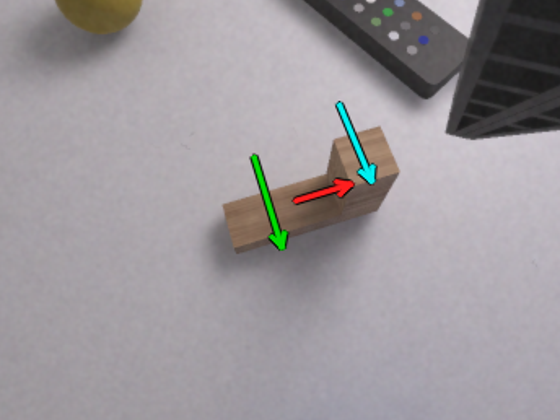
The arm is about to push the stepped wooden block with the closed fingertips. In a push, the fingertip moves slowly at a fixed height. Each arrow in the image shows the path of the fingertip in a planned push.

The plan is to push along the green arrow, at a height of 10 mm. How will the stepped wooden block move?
It slides, and turns counterclockwise by about 45° (seen from above).
